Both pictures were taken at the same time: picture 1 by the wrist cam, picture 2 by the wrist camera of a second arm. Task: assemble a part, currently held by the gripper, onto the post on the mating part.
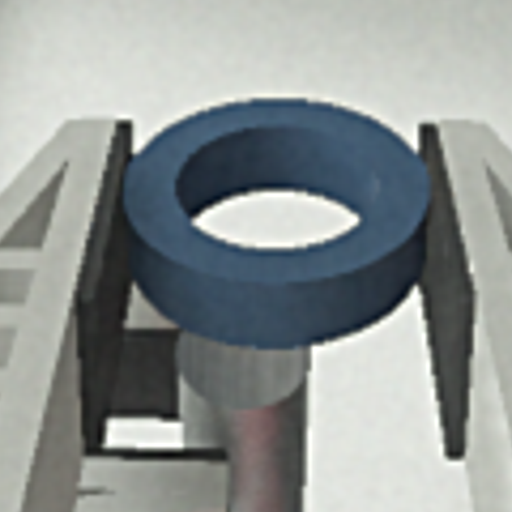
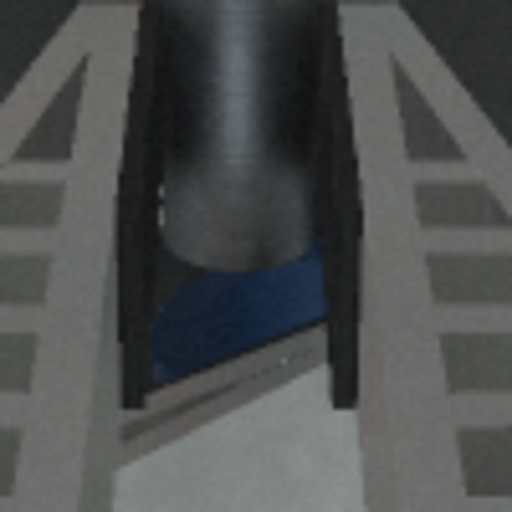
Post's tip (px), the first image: (243, 353)
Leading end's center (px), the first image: (276, 251)
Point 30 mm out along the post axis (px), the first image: (238, 103)
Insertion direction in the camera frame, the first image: [0.01, 0.67, 0.74]
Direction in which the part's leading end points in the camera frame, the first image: [0.02, 0.81, 0.59]
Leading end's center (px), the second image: (299, 308)
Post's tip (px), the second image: (239, 235)
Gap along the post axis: 7.7 mm
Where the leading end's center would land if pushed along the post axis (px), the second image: (300, 219)
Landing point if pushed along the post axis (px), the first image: (276, 308)

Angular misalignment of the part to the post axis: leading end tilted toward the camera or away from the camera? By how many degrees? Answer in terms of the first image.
Toward, 12.1°

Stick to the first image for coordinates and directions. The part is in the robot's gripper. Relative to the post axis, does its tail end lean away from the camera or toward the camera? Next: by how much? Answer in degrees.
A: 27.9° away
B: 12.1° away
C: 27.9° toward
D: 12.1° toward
B

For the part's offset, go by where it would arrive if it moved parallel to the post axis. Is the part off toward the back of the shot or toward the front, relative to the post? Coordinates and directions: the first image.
Toward the back

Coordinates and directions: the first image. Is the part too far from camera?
Yes

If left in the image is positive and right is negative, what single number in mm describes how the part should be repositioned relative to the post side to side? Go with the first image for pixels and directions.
+2.8 mm

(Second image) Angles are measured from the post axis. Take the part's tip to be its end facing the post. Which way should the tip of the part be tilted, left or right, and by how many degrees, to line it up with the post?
Right, 12.1 degrees

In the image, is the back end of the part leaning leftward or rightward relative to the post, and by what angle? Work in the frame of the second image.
Rightward, 12.1°
